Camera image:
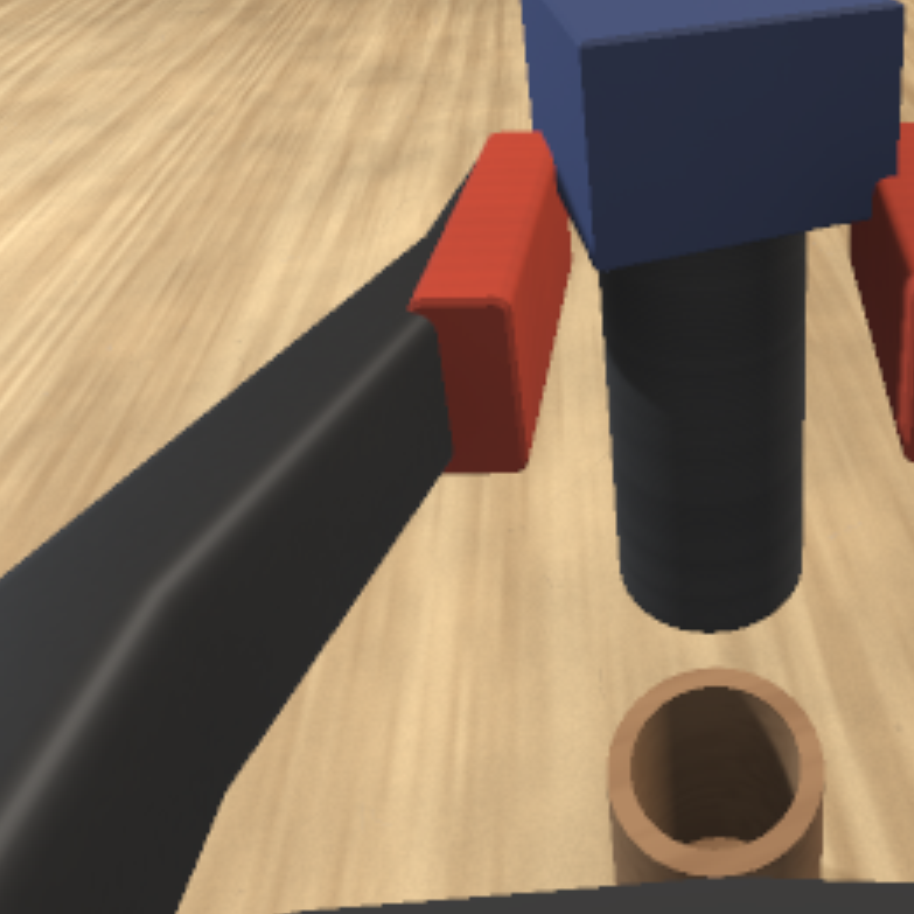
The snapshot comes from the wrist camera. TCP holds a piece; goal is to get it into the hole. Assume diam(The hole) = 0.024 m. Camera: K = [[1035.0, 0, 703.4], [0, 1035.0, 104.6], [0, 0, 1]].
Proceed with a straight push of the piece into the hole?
Yes. It's lined up and straight, so push it straight in.
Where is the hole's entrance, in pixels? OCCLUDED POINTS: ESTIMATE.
[715, 762]
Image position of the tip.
[711, 568]
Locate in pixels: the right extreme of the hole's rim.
[800, 759]
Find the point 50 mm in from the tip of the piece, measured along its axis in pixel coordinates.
[701, 222]
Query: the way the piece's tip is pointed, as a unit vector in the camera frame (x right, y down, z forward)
[0.02, 0.93, 0.37]
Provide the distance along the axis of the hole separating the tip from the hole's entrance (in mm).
36 mm
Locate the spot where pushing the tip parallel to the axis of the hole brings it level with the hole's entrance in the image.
[716, 761]
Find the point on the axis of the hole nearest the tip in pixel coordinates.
[709, 568]
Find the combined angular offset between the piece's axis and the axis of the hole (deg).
0 degrees
